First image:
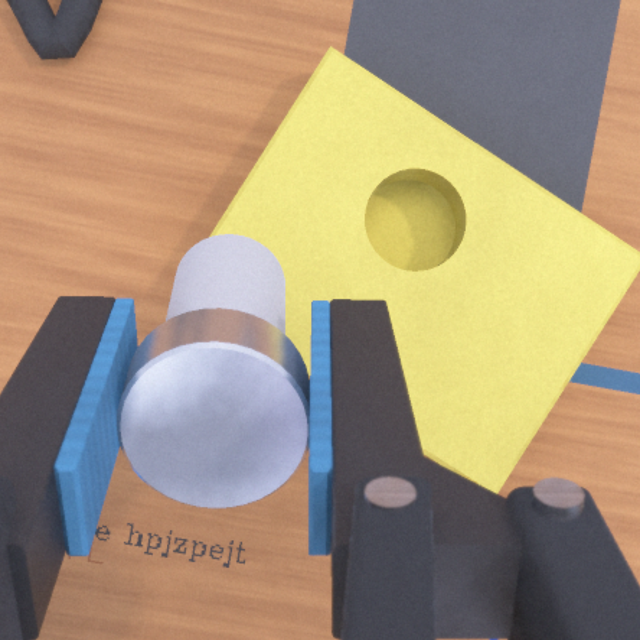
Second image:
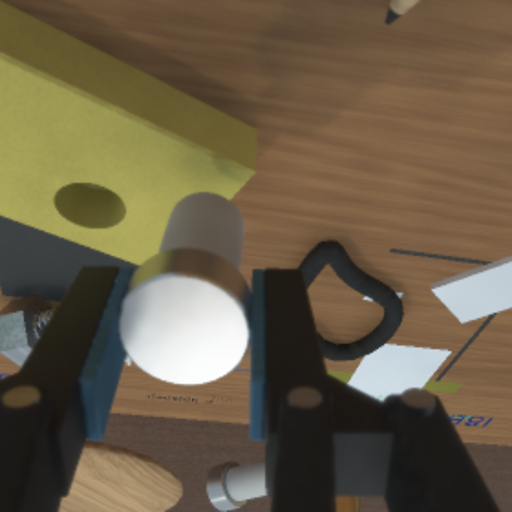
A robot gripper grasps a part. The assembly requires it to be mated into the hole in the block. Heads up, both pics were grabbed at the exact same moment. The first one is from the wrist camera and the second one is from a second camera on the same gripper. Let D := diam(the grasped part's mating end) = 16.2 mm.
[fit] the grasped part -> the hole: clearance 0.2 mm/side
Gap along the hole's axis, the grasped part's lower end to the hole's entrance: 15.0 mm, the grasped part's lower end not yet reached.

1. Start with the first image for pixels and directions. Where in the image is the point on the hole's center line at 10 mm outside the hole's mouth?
(422, 212)

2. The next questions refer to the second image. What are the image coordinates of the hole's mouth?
(90, 206)

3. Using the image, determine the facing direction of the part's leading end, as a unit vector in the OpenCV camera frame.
[-0.01, -0.54, 0.84]

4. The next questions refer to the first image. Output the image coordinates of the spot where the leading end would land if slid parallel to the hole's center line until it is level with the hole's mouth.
(236, 290)

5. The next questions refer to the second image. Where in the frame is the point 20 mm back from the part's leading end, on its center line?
(197, 271)

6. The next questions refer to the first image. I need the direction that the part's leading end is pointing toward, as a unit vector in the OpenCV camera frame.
[-0.07, -0.48, 0.87]

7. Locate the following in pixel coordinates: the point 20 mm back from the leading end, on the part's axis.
(223, 346)

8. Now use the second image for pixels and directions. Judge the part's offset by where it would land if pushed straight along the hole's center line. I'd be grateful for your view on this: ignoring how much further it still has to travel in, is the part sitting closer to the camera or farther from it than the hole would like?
closer

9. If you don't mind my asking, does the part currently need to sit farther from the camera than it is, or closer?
farther

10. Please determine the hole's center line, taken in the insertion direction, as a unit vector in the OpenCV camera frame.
[-0.01, -0.86, 0.52]

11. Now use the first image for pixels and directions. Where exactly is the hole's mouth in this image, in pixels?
(415, 219)

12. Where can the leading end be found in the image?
(230, 286)

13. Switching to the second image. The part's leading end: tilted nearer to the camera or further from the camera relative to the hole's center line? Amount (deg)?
25.5° further

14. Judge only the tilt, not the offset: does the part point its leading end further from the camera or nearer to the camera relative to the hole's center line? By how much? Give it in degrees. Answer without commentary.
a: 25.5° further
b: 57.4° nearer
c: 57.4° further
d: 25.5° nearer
a

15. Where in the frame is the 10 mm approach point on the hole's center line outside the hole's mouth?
(84, 240)

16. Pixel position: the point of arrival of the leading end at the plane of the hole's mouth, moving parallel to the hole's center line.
(210, 175)

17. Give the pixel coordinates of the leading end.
(206, 227)
